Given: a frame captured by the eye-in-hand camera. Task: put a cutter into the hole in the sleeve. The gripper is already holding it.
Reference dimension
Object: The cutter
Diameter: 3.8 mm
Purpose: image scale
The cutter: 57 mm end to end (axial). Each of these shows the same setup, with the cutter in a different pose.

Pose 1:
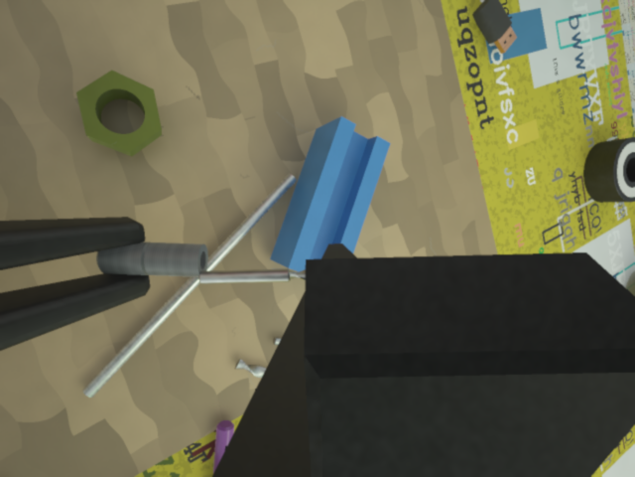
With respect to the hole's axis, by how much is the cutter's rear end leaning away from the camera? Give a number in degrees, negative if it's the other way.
-1

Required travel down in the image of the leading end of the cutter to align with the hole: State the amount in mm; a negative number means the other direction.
-4.9

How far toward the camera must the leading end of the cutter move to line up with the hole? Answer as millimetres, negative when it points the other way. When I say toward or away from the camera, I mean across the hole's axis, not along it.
-2.1

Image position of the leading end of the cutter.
[200, 277]

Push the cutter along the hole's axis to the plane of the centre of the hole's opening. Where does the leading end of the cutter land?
[199, 277]

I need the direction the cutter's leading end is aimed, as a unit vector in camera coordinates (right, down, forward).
[-1.00, 0.03, 0.02]

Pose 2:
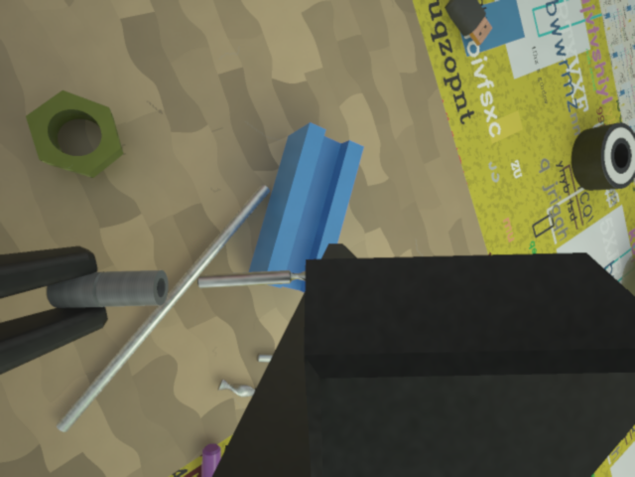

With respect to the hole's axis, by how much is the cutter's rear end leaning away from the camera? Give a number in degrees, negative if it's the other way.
4

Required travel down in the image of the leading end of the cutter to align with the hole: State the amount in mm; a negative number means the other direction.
1.3

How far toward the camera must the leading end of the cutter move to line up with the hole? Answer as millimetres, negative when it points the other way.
0.3

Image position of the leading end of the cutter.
[198, 281]

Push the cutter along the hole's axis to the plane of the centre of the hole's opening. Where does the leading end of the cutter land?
[161, 282]

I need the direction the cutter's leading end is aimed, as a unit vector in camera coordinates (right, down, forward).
[-1.00, 0.05, -0.06]

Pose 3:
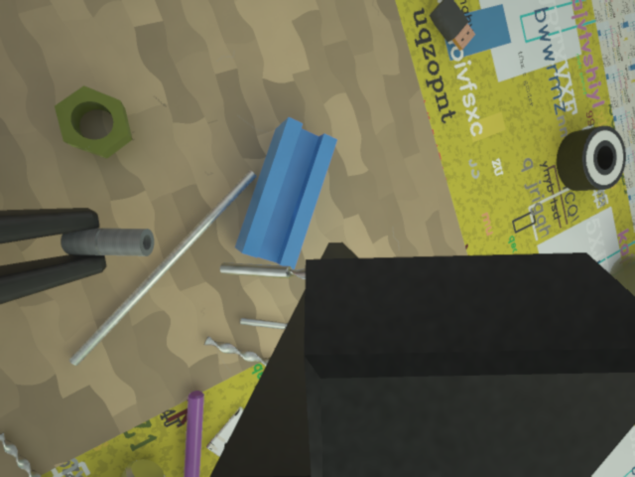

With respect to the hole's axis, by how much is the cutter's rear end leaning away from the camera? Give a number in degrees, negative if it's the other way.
-21

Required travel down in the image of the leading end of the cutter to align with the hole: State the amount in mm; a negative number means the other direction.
-8.1

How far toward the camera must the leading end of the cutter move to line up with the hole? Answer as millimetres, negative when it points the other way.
-3.9

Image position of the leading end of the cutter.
[222, 268]

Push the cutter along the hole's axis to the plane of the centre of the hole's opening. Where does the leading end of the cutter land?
[139, 266]

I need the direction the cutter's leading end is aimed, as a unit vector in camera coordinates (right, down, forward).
[-0.90, -0.01, 0.44]

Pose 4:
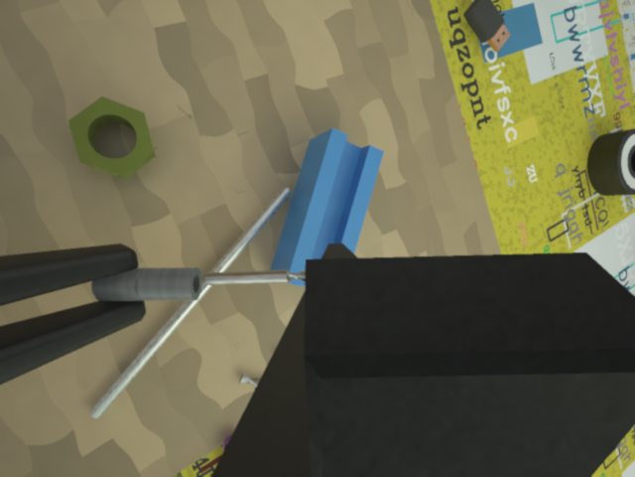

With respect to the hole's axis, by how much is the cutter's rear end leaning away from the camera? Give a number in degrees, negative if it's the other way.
-7

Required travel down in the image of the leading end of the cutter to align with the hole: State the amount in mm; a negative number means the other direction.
1.5

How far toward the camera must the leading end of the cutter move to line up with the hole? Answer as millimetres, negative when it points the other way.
1.8

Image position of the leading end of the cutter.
[206, 278]

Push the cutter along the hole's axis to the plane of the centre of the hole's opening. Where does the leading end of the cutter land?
[198, 278]

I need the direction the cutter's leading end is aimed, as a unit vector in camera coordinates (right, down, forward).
[-0.99, 0.05, 0.15]

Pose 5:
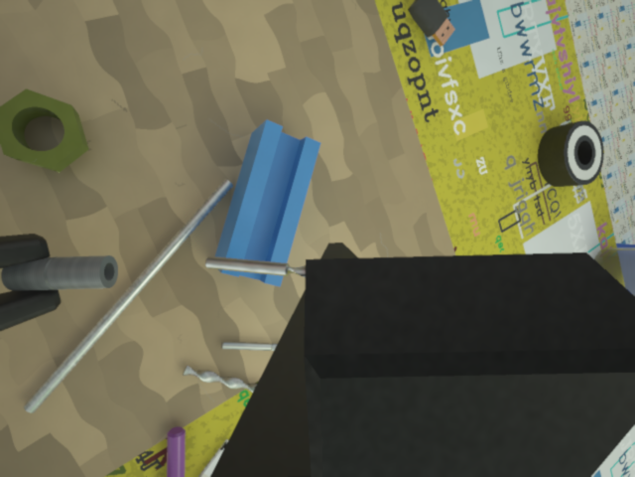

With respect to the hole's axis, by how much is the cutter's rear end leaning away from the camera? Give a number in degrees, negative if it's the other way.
-10

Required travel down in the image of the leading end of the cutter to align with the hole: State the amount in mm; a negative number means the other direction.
2.1

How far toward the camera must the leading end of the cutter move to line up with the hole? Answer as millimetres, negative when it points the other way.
3.1

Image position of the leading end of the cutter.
[207, 262]

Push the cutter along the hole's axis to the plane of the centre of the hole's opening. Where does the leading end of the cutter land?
[115, 264]

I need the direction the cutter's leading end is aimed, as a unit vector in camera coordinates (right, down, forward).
[-0.98, -0.07, 0.20]

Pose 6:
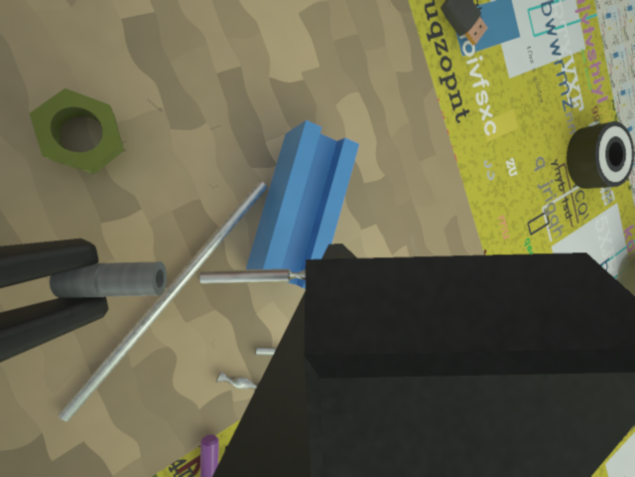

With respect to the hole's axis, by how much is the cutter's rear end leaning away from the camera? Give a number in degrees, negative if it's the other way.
0

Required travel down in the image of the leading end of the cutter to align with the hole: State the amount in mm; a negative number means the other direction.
0.0

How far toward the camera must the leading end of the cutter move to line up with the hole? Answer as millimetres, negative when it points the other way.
0.0

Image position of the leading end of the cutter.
[200, 277]

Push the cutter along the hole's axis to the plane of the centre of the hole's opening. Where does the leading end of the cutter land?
[159, 278]

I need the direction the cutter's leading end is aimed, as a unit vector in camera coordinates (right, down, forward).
[-1.00, 0.03, 0.02]

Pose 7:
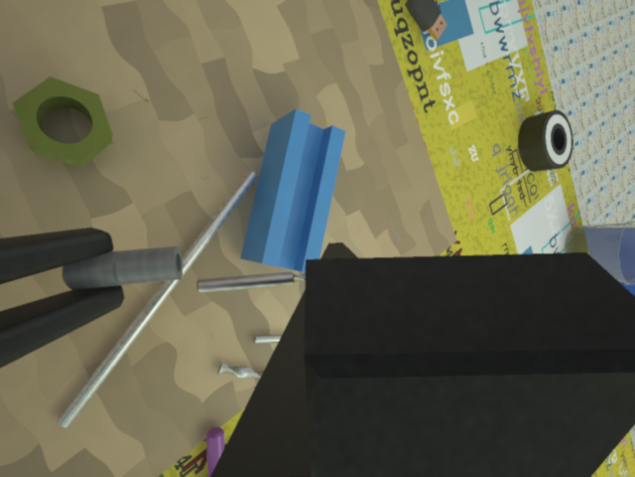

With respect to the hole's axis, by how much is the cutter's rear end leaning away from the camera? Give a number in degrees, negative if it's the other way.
6

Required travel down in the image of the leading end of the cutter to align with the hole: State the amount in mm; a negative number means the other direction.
-6.9

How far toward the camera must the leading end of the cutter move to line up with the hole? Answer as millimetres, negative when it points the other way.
-8.4

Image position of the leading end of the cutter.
[197, 286]

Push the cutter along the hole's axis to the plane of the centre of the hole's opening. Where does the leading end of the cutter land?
[171, 288]

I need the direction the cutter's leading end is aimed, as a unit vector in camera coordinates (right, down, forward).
[-0.98, 0.06, -0.20]

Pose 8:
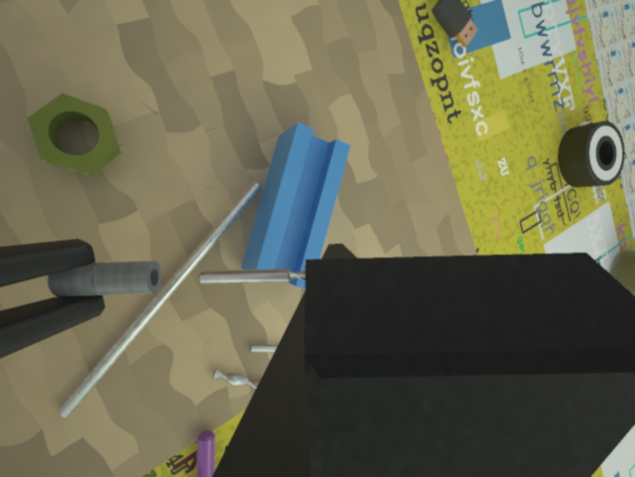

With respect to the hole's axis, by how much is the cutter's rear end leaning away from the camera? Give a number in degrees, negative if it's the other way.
0

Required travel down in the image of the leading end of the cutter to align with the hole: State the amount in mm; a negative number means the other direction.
-0.5

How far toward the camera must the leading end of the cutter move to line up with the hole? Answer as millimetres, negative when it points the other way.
-3.5

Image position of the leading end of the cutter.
[200, 277]

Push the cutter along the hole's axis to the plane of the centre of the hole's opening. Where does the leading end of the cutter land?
[148, 279]

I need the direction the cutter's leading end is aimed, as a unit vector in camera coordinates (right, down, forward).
[-1.00, 0.03, 0.02]
